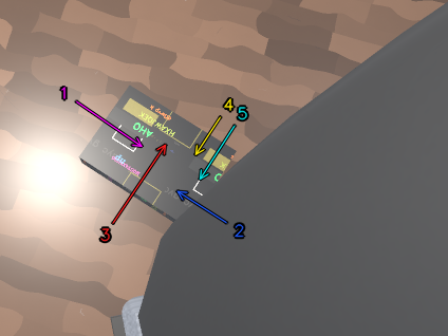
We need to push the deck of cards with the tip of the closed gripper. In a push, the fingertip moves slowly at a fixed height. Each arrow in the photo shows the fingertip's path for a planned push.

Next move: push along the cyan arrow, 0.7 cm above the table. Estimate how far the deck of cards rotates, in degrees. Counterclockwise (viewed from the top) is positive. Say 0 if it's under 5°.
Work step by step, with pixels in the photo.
The push goes from (234, 125) to (200, 178).
In the photo, it goes mostly down.
The center of mass is at (157, 157).
The push's line passes right of the center of mass.
Pushing down, right of the center of mass, turns it clockwise.
Answer: -29
